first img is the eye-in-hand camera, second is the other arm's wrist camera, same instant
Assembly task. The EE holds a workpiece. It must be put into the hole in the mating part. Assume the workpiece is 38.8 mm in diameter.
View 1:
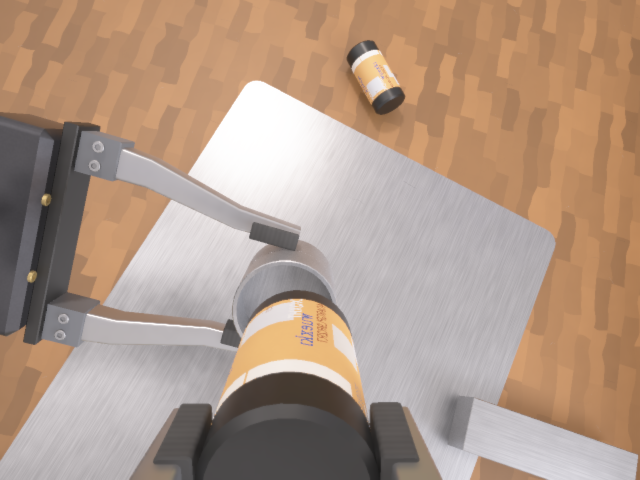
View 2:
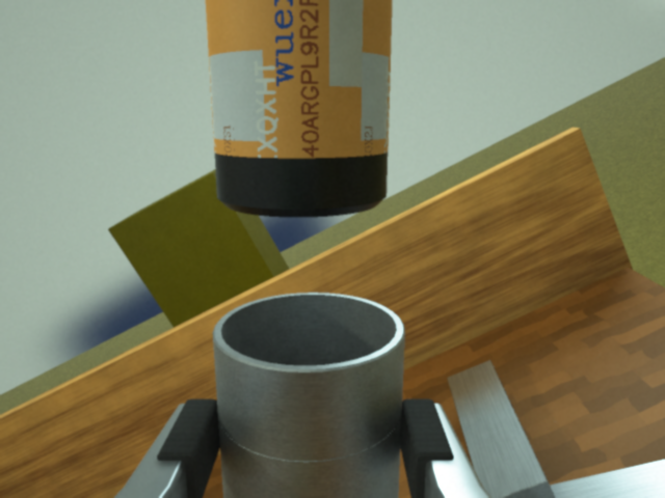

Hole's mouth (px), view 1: (285, 312)
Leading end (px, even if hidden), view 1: (298, 339)
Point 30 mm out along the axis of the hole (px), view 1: (280, 341)
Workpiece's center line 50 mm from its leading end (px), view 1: (292, 415)
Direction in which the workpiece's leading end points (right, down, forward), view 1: [-0.01, -0.20, 0.98]
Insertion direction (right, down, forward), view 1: [-0.02, -0.20, 0.98]
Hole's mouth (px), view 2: (309, 324)
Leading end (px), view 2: (302, 202)
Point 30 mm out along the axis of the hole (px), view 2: (307, 198)
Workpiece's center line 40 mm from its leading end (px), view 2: (300, 16)
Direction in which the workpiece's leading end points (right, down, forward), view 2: [0.00, 0.97, 0.26]
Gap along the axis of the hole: 28 mm
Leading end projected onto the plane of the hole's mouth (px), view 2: (304, 314)
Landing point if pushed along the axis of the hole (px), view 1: (300, 312)
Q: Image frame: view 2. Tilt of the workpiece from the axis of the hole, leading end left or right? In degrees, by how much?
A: 0 degrees
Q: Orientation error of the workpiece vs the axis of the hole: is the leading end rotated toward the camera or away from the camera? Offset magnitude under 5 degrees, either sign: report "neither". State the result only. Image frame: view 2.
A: neither
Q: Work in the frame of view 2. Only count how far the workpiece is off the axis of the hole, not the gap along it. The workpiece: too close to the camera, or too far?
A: Too far
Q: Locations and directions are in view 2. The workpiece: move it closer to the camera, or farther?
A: Closer
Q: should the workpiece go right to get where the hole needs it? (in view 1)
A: no
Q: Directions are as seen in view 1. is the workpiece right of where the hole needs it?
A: yes
